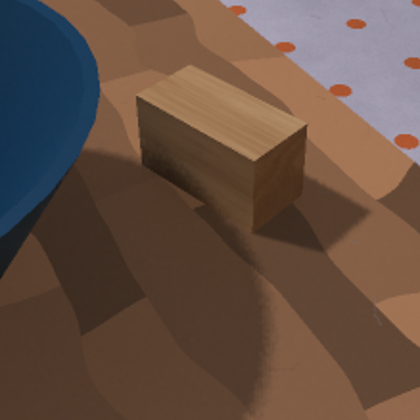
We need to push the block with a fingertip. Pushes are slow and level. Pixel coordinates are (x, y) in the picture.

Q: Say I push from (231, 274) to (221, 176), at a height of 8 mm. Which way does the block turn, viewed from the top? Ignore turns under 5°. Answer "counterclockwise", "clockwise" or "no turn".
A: counterclockwise
